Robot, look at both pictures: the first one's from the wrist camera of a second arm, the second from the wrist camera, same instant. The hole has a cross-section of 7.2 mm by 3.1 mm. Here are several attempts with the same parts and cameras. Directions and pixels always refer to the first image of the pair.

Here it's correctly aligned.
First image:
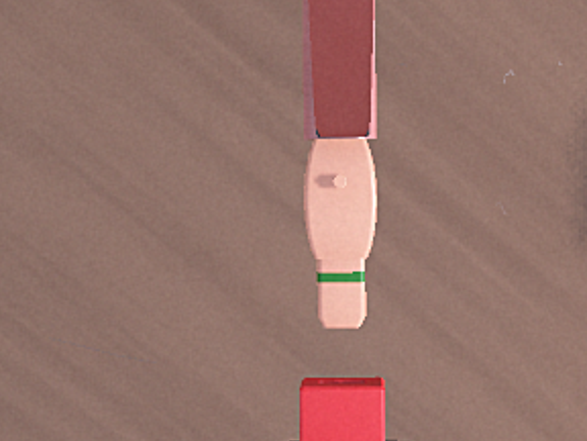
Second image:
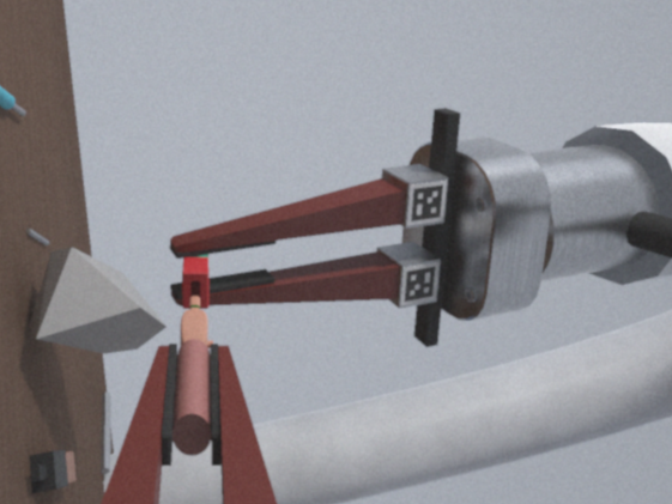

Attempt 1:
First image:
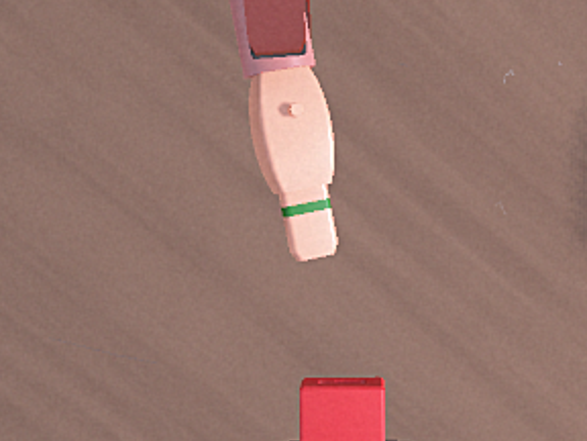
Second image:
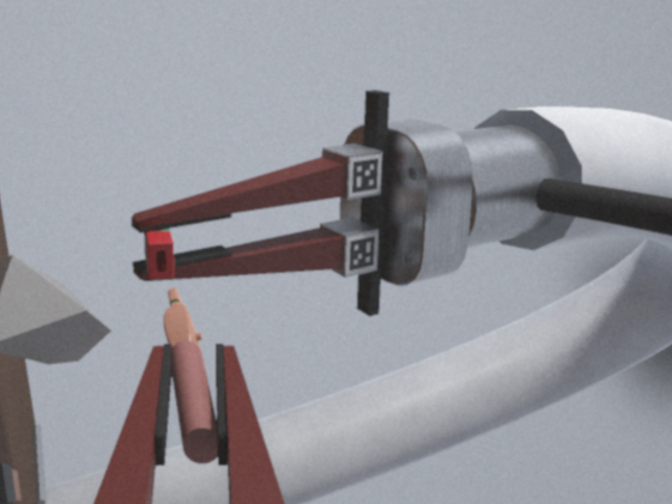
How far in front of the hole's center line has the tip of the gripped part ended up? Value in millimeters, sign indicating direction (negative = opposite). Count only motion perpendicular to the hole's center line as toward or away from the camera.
2.2
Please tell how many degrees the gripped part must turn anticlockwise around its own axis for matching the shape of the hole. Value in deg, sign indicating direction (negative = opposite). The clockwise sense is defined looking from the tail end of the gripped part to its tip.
-18
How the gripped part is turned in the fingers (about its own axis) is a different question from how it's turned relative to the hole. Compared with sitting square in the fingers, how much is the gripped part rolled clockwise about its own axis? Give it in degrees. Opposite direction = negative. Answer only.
-17
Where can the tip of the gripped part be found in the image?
(315, 257)
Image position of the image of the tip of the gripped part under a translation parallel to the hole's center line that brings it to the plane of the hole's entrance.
(317, 385)

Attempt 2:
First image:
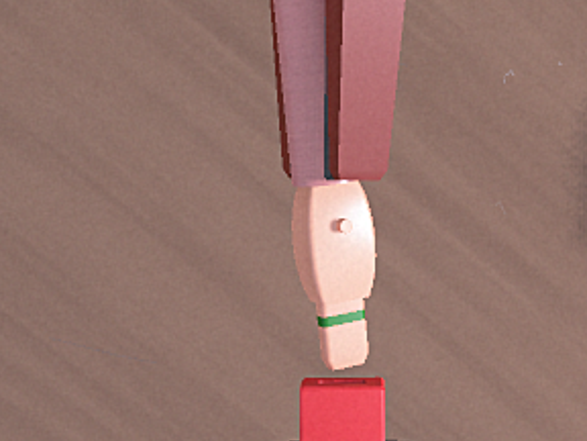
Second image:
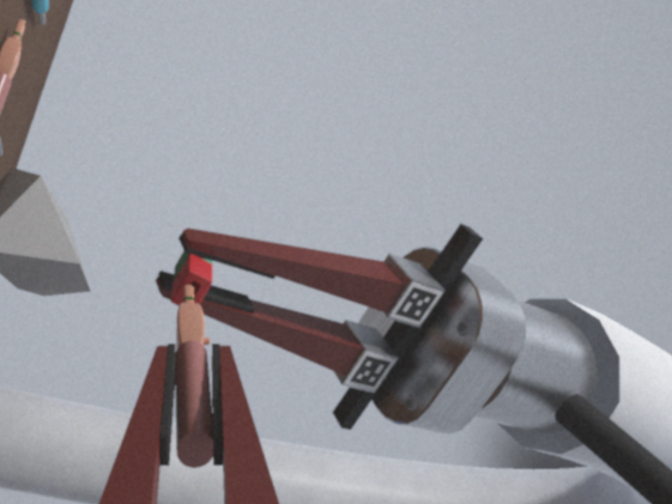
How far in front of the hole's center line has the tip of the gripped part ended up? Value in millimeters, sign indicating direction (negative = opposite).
-1.4
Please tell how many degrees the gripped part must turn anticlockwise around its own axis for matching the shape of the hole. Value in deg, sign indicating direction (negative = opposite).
-25
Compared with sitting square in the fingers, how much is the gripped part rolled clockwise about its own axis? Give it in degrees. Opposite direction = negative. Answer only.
3
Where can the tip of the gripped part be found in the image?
(345, 365)
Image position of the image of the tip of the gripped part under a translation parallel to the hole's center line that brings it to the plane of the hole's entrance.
(346, 380)

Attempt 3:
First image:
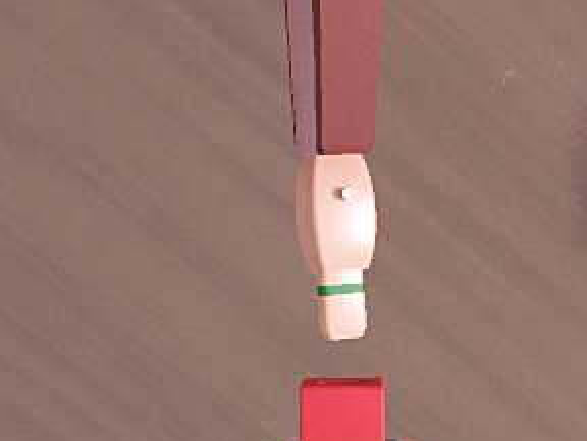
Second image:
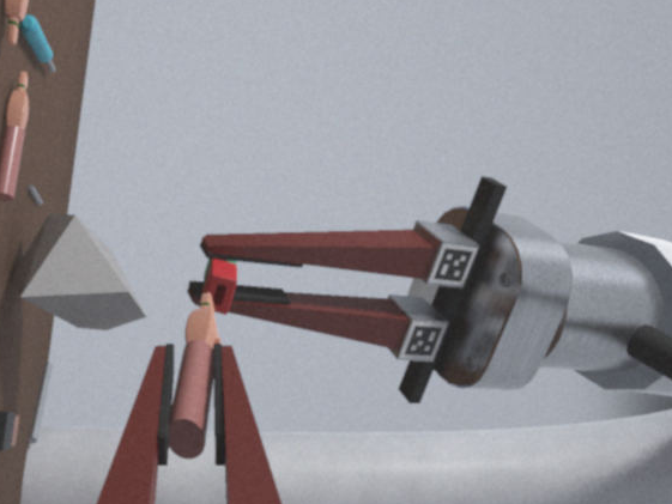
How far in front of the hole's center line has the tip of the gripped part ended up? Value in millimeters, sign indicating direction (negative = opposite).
-3.3
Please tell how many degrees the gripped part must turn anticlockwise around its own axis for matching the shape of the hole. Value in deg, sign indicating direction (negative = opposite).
-26
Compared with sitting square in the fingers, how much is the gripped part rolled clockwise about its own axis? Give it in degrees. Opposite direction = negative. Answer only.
-11
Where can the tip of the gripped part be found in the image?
(344, 338)
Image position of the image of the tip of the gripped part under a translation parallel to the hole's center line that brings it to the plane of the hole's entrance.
(344, 377)
